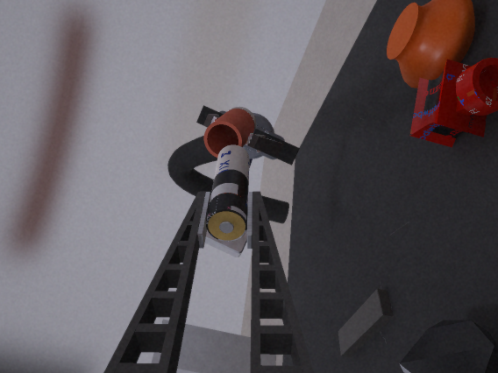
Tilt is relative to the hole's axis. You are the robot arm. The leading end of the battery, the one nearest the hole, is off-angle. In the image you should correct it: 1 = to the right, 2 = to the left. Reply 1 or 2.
1
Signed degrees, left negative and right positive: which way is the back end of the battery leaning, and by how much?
+11.5°
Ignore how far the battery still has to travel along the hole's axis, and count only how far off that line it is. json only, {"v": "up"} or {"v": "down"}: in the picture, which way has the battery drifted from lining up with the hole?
{"v": "down"}
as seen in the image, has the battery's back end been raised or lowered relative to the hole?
it's been lowered.
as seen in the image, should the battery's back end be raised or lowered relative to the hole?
it should be raised.
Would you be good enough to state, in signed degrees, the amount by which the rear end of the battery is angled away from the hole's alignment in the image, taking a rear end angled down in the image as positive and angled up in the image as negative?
+9.6°
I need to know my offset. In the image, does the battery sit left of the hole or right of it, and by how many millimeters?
Right of it, 8.6 mm
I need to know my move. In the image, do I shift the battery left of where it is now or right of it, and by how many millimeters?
Left of it, 8.6 mm
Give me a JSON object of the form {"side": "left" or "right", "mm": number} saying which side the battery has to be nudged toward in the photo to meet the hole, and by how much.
{"side": "left", "mm": 8.6}
